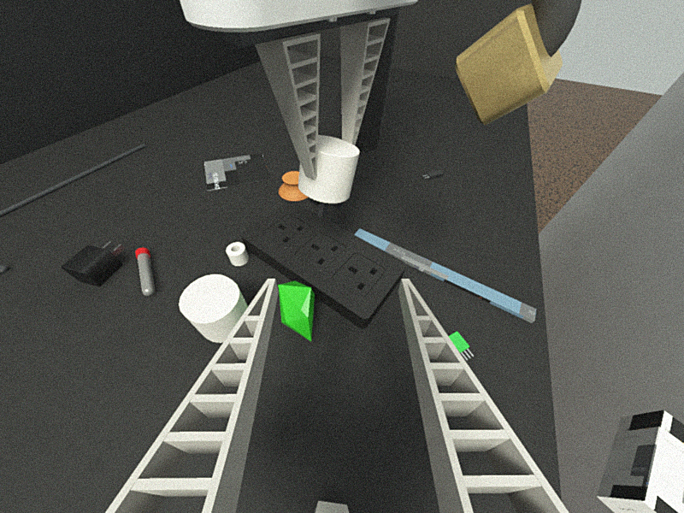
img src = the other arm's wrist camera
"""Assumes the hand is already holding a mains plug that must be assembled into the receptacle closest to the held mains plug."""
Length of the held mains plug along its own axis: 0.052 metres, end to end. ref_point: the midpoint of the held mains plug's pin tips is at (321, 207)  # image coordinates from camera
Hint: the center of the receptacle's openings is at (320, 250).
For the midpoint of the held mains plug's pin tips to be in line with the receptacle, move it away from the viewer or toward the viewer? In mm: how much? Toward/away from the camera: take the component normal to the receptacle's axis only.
2 mm away

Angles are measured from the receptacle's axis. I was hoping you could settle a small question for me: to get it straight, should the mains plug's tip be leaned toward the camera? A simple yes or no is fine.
No

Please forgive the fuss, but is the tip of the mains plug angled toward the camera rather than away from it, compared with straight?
Yes

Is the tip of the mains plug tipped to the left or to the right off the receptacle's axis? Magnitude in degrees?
9° left

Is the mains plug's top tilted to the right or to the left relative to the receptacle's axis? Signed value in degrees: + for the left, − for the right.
-9
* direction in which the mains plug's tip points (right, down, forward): [-0.19, 0.75, 0.63]
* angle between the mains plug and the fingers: 13°
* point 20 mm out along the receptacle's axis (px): (320, 237)
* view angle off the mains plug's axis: 61°
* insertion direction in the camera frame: [-0.04, 0.64, 0.77]
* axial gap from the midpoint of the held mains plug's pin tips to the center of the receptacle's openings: 59 mm
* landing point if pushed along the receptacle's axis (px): (322, 251)
